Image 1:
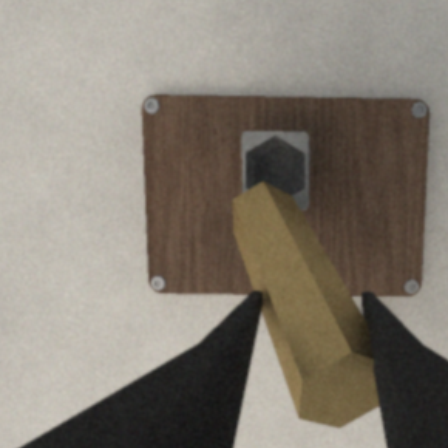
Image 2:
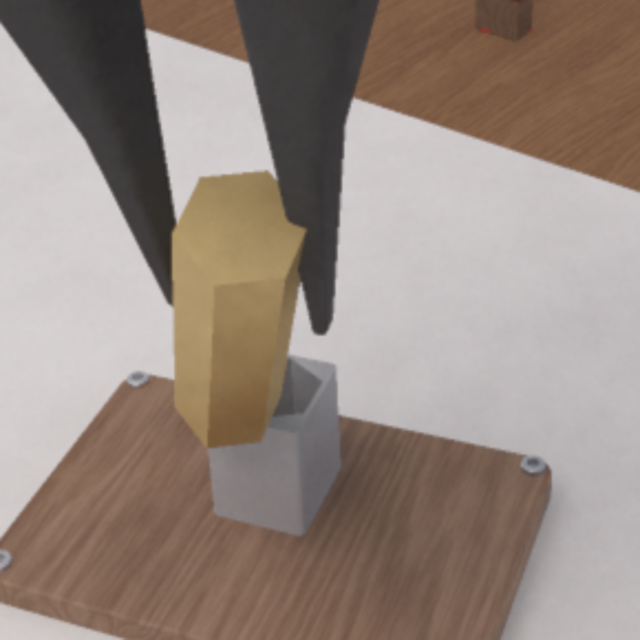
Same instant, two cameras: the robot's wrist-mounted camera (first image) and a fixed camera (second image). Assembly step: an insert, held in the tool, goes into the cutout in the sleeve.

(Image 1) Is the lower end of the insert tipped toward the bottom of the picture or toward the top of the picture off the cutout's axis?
Up

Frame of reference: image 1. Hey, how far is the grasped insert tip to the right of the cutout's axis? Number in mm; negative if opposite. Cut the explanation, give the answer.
-4.6

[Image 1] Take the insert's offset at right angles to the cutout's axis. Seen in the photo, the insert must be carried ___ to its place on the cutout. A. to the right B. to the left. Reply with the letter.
A

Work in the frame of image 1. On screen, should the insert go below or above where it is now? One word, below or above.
above

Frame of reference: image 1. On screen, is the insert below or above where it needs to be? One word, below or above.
below

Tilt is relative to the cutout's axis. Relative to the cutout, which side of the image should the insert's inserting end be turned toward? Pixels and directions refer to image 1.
Right

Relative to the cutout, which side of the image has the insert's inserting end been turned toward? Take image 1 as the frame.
Left
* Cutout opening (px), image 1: (275, 170)
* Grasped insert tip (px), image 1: (262, 213)
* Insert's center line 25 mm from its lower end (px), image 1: (277, 245)
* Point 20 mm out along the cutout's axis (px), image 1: (271, 166)
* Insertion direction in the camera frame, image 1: [0.00, -0.17, 0.99]
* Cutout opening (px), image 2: (271, 388)
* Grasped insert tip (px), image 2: (228, 400)
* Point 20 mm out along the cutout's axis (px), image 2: (267, 326)
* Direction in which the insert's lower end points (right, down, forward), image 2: [-0.04, 0.47, 0.88]
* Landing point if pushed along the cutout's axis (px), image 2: (230, 424)
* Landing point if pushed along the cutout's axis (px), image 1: (264, 213)

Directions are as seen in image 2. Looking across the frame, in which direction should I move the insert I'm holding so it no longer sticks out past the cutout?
To the right.

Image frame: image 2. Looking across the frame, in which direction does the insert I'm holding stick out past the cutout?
To the left.
